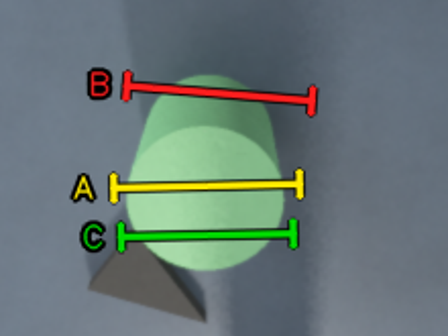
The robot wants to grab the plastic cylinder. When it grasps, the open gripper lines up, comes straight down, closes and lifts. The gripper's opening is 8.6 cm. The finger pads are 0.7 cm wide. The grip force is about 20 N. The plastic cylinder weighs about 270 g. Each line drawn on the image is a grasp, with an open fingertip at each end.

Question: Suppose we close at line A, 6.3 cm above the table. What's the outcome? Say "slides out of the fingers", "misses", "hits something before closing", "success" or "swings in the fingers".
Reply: success
